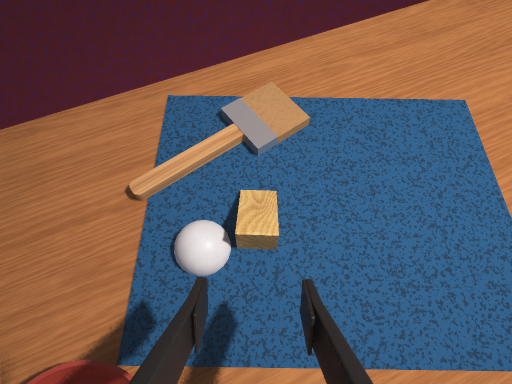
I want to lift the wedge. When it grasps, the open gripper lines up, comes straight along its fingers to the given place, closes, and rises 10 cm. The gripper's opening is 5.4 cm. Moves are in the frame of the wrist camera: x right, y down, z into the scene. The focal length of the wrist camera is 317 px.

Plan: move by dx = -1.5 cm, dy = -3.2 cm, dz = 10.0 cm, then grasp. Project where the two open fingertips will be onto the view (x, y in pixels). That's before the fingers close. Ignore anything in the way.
(208, 222) and (268, 223)

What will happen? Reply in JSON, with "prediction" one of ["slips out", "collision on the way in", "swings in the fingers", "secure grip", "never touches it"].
{"prediction": "collision on the way in"}
